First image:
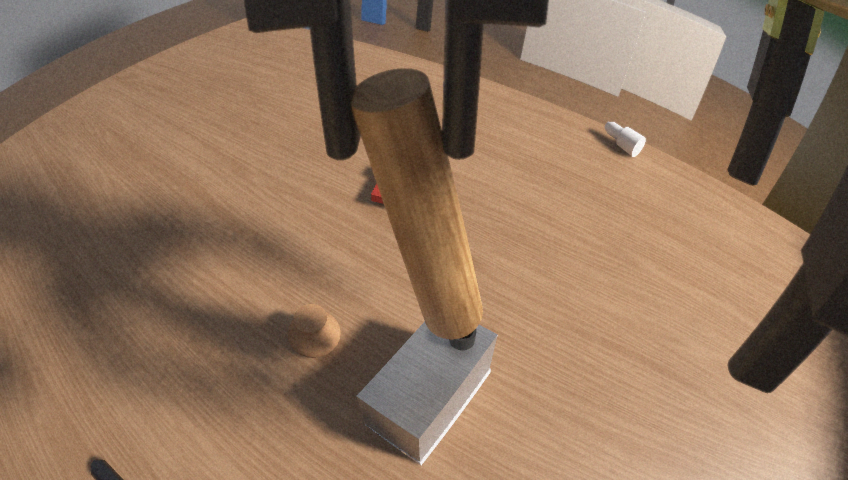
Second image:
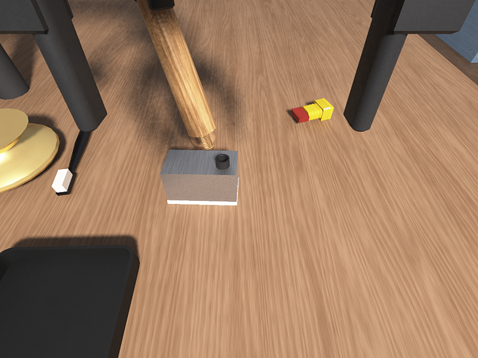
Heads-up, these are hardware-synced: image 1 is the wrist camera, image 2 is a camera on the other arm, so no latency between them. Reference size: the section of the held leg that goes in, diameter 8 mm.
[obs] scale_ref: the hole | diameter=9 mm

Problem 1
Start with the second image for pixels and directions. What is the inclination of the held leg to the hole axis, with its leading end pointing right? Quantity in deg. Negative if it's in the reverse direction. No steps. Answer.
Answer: 13
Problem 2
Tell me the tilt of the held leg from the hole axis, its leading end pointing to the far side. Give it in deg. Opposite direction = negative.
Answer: -6
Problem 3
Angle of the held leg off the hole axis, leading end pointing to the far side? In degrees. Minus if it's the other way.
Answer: -6
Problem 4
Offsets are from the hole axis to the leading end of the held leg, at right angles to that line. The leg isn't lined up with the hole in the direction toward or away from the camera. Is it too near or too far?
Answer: Too near
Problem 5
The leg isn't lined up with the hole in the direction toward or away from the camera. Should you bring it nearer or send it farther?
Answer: Farther
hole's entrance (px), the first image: [463, 330]
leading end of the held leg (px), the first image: [458, 330]
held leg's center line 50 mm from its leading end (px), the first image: [439, 263]
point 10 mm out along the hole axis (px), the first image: [464, 317]
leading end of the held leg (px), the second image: [208, 146]
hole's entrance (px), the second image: [222, 158]
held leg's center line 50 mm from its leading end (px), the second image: [186, 86]
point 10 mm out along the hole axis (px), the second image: [221, 148]
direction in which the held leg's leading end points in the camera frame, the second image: [0.24, 0.75, 0.61]
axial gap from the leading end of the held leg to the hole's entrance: 13.7 mm
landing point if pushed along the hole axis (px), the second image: [210, 160]
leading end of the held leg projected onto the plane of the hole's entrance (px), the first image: [456, 347]
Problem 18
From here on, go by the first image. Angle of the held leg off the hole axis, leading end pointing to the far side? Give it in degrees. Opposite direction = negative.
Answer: 10
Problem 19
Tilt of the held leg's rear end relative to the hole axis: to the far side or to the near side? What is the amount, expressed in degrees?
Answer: near side, 10 degrees
